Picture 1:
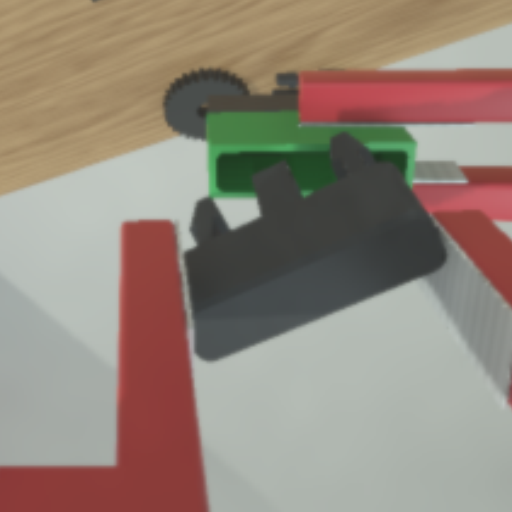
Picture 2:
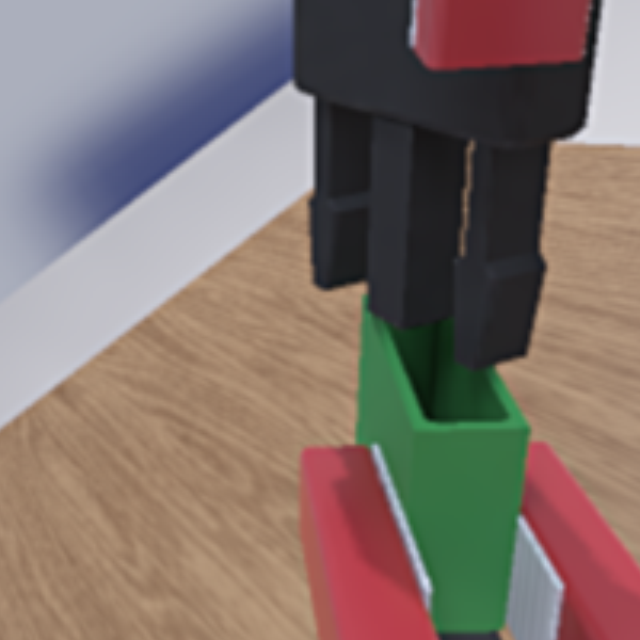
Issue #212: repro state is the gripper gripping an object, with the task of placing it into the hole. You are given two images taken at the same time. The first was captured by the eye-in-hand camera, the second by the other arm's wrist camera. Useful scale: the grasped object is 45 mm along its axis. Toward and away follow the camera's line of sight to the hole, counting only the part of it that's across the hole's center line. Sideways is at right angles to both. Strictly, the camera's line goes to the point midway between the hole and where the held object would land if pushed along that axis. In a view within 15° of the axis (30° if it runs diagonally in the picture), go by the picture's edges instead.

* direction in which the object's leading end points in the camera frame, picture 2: [0.07, 0.87, 0.49]
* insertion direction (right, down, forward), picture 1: [0.13, -0.40, 0.91]
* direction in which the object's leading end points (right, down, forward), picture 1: [0.12, -0.41, 0.90]
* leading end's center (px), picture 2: (410, 316)
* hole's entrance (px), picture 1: (310, 171)
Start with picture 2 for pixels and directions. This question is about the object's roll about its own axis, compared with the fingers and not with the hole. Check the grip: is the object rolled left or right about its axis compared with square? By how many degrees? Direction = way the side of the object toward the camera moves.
27° right
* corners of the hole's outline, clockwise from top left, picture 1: (216, 152), (409, 149), (404, 191), (216, 192)
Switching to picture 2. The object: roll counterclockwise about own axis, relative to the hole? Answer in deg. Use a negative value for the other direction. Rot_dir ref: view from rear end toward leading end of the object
27
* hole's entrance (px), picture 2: (434, 351)
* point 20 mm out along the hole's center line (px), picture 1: (324, 209)
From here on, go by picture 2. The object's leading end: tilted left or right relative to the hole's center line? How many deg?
1° right
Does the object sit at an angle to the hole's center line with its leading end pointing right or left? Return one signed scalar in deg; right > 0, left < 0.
1
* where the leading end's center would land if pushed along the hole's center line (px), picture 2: (409, 330)
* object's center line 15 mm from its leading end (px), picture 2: (417, 188)
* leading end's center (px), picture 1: (276, 183)
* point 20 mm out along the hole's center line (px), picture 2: (449, 171)
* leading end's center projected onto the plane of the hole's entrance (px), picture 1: (275, 180)
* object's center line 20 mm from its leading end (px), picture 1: (288, 224)
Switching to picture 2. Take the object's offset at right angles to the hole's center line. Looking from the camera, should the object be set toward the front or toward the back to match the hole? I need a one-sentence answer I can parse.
It should be set toward the front.
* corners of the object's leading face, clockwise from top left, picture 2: (310, 284), (359, 272), (530, 355), (473, 371)
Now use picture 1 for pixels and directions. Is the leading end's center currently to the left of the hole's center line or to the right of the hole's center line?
left
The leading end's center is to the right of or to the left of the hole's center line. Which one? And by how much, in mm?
6.7 mm left
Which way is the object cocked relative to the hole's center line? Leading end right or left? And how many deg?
1° left
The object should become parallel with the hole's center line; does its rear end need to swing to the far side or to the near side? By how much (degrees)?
1° to the near side
